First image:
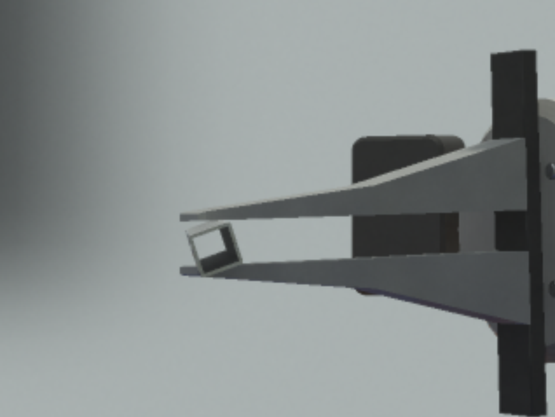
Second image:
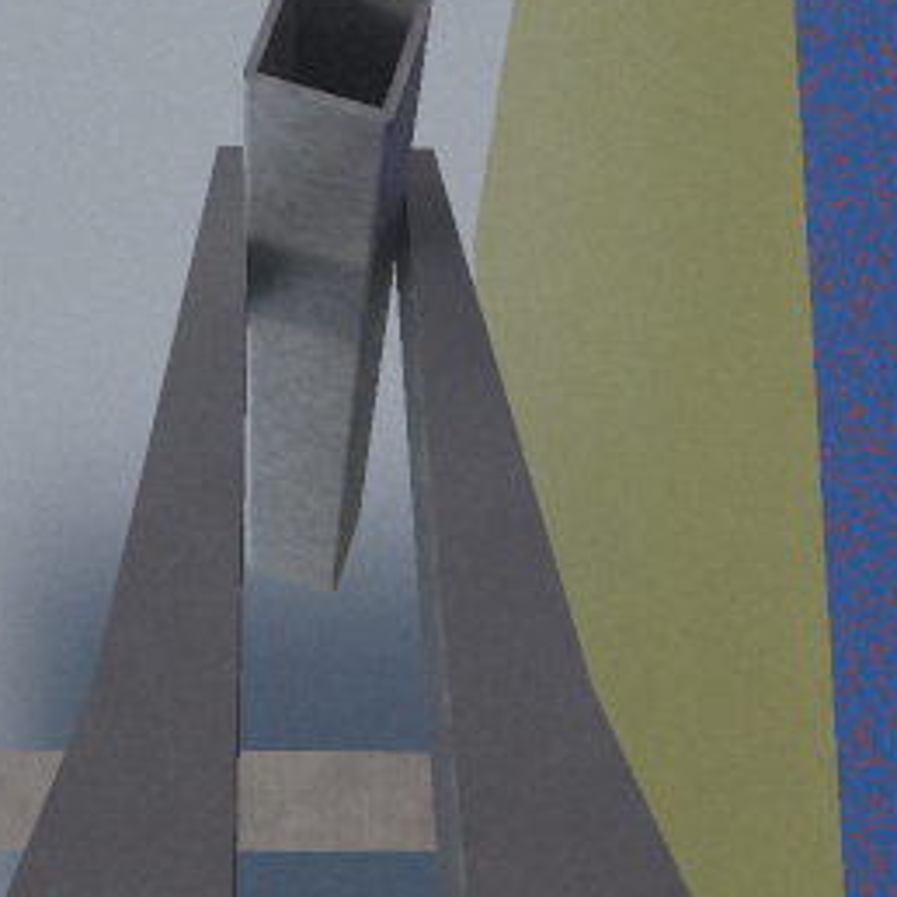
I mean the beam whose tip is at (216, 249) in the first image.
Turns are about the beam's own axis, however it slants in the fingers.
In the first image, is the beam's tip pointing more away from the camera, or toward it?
toward

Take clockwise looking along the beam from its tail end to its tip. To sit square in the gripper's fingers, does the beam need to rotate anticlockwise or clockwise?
anticlockwise

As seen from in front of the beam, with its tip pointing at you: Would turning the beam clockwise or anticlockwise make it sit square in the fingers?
clockwise

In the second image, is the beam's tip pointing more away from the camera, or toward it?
away
